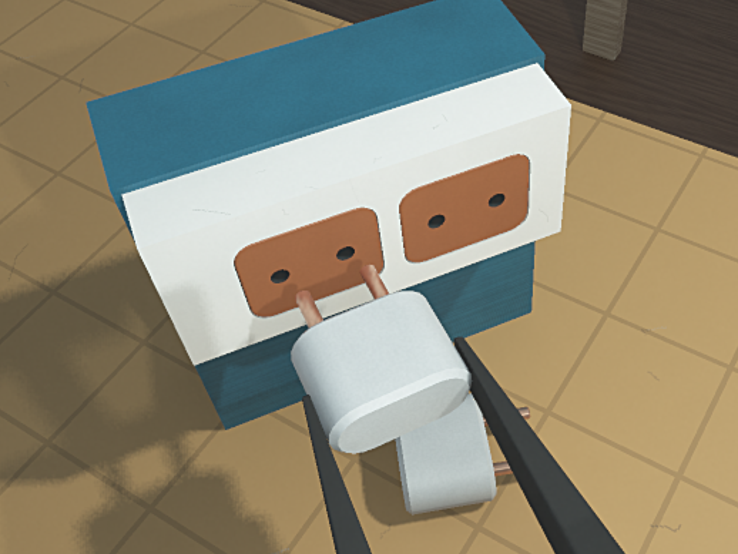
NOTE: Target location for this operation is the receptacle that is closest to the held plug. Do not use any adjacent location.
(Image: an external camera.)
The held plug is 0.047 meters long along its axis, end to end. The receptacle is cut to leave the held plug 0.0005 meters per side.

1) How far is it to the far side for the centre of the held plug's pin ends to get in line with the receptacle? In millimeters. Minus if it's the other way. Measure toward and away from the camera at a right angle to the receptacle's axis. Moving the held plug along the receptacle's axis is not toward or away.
-1.7
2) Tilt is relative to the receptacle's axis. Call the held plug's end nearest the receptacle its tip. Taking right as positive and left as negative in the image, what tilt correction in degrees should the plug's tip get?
3°
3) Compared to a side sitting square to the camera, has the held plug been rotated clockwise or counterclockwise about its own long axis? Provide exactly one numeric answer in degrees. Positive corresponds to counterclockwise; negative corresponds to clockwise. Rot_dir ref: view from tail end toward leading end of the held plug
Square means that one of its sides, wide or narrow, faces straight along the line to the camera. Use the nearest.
-9
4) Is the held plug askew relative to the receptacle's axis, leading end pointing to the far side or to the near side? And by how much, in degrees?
0°
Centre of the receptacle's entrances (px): [313, 264]
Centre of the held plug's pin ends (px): [334, 281]
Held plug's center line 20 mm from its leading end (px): [362, 334]
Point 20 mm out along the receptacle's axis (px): [336, 318]
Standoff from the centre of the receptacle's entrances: 7.2 mm
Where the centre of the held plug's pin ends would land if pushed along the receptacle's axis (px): [326, 263]
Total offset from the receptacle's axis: 3.8 mm
